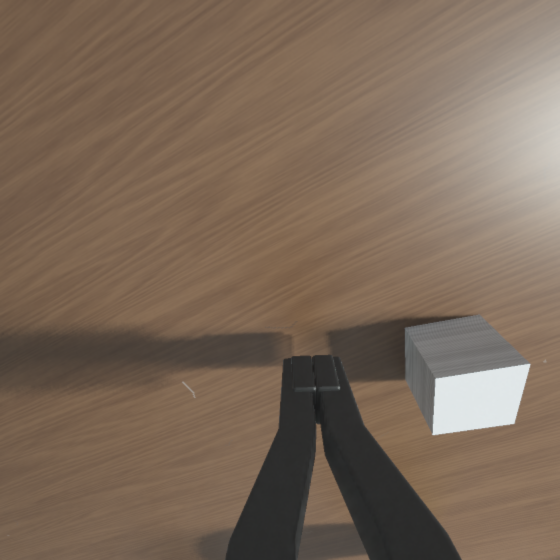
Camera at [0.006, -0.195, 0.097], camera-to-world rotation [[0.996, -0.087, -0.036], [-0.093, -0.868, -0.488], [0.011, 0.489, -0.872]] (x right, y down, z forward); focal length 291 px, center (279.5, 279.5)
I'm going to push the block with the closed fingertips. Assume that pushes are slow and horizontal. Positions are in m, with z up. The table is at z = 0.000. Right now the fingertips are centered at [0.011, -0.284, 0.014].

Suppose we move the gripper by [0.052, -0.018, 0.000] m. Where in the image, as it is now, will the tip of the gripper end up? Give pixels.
[436, 394]

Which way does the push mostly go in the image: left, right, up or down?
right

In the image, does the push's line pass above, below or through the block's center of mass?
Below it

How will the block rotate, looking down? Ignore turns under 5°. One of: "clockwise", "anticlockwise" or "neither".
anticlockwise

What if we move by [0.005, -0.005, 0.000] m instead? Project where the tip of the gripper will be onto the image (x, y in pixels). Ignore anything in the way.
[324, 381]

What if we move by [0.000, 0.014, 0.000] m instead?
[309, 346]
